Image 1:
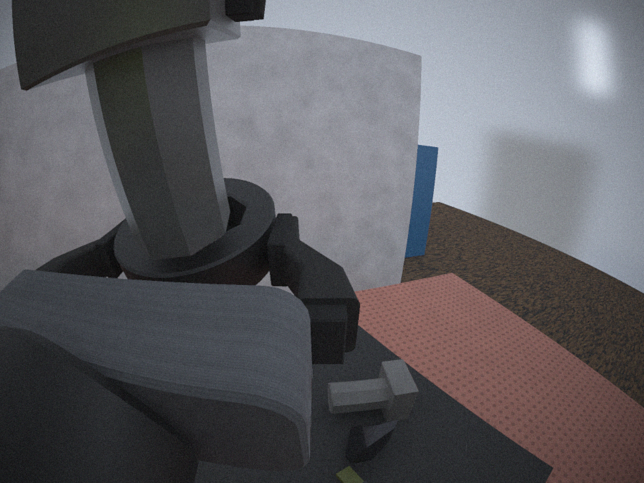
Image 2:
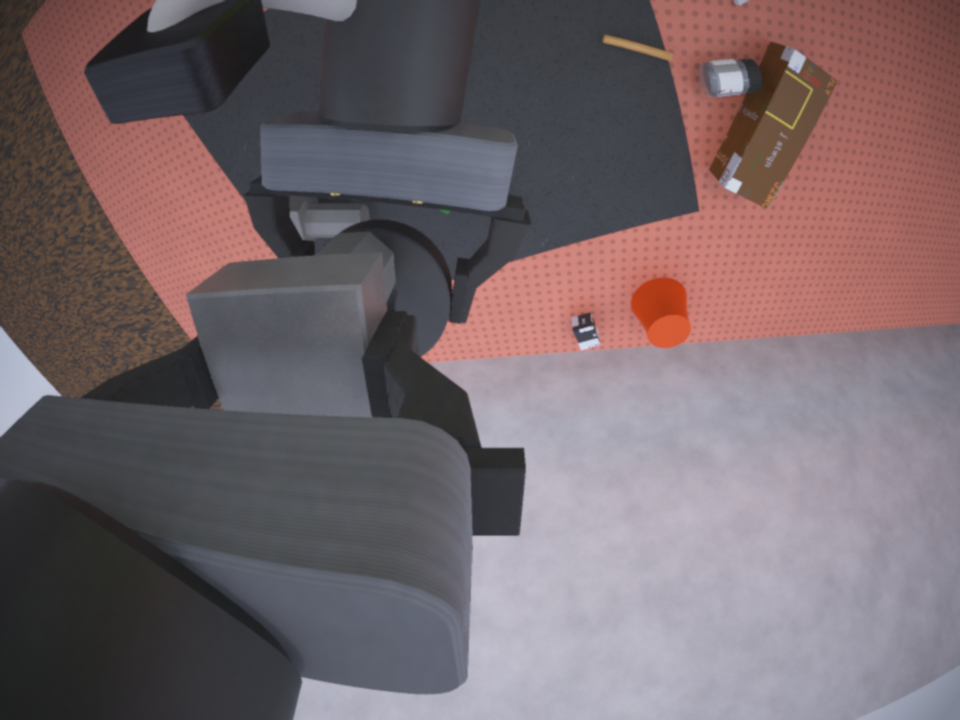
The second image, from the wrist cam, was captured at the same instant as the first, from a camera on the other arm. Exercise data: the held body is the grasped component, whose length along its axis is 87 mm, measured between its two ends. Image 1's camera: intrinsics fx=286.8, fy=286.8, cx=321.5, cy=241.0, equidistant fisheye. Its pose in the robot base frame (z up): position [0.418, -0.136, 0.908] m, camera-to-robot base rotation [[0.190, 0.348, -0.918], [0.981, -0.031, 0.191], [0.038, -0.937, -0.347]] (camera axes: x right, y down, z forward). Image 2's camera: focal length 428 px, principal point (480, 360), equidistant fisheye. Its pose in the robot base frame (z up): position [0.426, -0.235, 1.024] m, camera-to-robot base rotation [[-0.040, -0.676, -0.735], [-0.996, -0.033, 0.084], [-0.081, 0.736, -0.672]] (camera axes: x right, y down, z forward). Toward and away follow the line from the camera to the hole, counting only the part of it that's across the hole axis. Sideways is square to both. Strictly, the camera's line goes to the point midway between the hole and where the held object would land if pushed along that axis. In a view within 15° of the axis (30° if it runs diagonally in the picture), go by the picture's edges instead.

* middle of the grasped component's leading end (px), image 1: (183, 229)
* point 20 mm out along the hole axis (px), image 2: (348, 319)
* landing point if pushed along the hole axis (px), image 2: (361, 263)
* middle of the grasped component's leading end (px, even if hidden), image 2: (358, 267)
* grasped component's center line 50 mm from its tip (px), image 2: (323, 317)
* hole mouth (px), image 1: (204, 214)
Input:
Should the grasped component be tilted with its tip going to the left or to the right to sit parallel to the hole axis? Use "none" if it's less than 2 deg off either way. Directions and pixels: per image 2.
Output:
none
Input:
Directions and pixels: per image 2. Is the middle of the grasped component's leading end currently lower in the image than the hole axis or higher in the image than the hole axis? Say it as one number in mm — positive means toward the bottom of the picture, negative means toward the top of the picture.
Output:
-18.5
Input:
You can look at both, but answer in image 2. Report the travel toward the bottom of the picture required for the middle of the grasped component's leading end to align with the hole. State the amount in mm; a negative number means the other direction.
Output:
18.5
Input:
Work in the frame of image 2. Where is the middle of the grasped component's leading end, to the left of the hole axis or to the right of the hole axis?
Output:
right
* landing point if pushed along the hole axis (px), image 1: (188, 243)
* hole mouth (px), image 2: (359, 301)
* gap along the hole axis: 5.8 mm
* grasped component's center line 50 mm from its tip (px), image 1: (148, 84)
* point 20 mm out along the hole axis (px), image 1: (193, 170)
